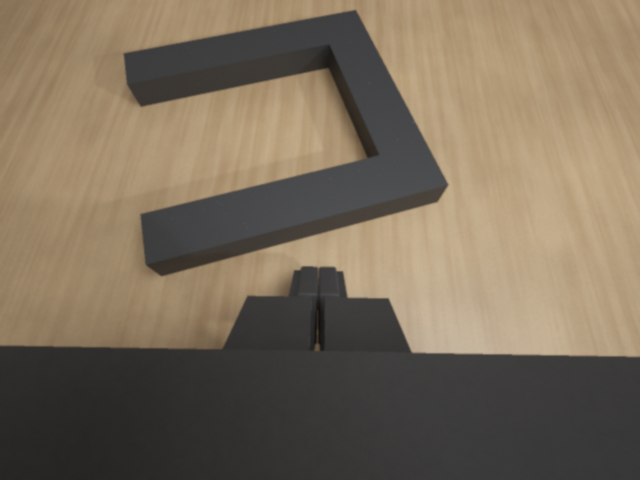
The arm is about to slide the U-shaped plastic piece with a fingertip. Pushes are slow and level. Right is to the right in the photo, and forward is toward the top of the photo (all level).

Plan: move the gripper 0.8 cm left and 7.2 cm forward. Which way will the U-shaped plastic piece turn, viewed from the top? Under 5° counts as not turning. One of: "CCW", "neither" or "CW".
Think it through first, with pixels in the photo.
The push goes from [318, 288] to [300, 138].
In the photo, it goes mostly up.
The center of mass is at [296, 118].
The push's line passes through the center of mass.
Pushing up, through the center of mass, slides it with almost no turn.
Answer: neither
